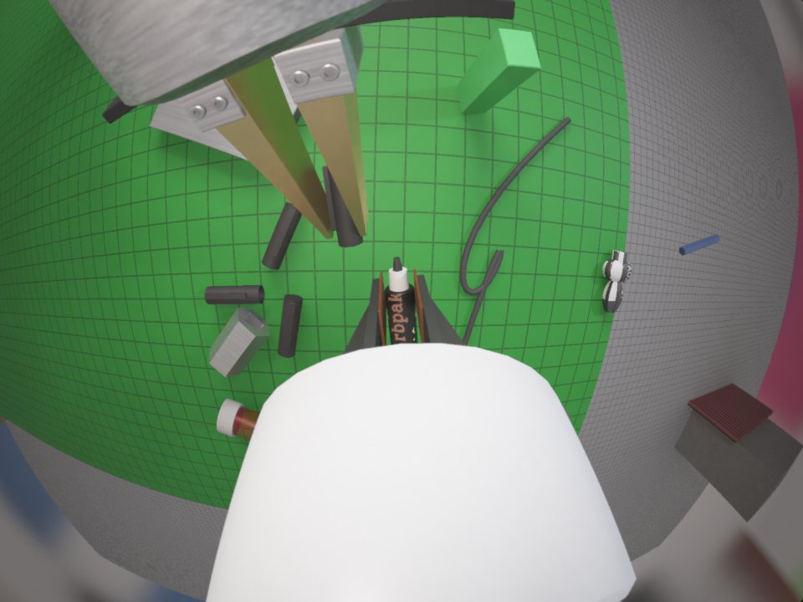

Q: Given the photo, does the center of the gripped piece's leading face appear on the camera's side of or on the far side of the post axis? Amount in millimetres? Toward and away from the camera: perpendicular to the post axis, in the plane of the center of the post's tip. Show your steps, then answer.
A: Leading end at (351, 243), post at (396, 257)
Gap along the axis ≈ 7.3 mm
Pushed straight on, it lands at (352, 256)
Its miss has a component of 6.3 px away from the camera
Scale that way ≈ 0.57 px/mm
Offset = 6.3 / 0.57 = 11.1 mm
Answer: 11.1 mm to the far side
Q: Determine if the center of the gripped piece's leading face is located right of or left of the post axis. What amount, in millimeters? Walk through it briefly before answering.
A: Leading end at (351, 243), post at (396, 257)
Gap along the axis ≈ 7.3 mm
Pushed straight on, it lands at (352, 256)
Its miss has a component of 43.4 px left
Scale that way ≈ 1.95 px/mm
Offset = 43.4 / 1.95 = 22.3 mm
Answer: 22.3 mm left
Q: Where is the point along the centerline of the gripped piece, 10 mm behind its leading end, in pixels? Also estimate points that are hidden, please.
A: (348, 225)
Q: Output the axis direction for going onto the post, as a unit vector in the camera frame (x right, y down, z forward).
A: [0.08, 0.90, 0.43]
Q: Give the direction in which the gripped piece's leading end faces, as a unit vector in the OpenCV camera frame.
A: [0.09, 0.88, 0.46]
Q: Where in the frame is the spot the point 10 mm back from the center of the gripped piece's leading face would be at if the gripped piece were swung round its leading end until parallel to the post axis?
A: (348, 224)
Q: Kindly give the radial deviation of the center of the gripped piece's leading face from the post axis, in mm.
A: 24.8
